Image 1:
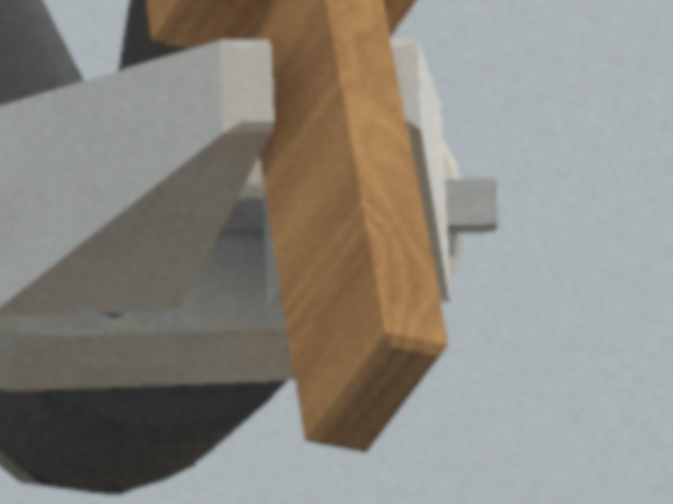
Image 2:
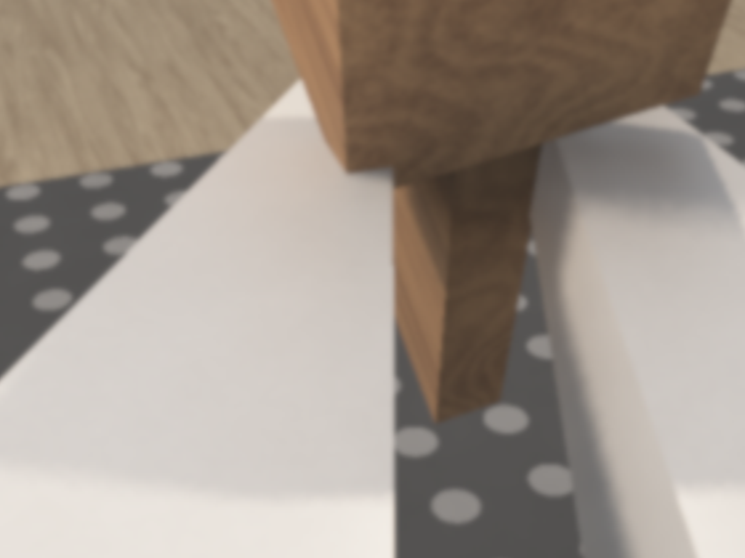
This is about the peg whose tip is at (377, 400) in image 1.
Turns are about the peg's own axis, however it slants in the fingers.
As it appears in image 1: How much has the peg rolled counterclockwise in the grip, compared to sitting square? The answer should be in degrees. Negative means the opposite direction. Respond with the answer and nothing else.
-19

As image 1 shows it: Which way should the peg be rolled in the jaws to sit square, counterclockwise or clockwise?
counterclockwise

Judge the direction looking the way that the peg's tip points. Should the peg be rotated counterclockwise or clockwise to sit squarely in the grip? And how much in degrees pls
clockwise, 19 degrees
